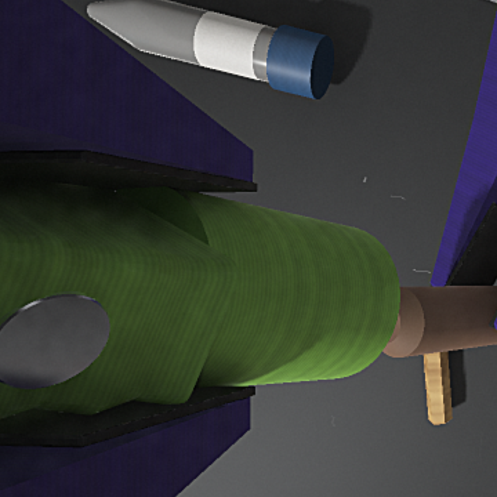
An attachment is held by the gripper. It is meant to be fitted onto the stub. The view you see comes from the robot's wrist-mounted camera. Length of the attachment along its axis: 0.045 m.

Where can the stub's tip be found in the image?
[385, 323]

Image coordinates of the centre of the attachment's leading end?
[338, 301]

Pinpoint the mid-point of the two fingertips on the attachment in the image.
[196, 288]

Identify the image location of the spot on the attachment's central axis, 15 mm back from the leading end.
[202, 291]

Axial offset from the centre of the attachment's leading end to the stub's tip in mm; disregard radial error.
11.7 mm

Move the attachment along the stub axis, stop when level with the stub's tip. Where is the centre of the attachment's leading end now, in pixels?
[421, 298]

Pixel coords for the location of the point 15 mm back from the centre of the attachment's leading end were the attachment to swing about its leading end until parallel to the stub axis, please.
[184, 306]

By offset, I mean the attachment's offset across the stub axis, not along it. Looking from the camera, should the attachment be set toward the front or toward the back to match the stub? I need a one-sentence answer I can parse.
It should be set toward the back.

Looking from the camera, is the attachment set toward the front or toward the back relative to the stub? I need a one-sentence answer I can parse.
It is set toward the front.

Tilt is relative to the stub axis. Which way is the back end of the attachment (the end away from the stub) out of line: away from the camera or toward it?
Toward it

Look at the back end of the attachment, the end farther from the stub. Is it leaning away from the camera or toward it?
Toward it

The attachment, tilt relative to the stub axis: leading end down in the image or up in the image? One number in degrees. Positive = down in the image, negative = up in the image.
4

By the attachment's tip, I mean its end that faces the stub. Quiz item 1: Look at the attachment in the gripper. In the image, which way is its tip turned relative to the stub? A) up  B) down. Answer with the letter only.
B

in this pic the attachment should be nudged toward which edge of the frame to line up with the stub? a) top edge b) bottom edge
b
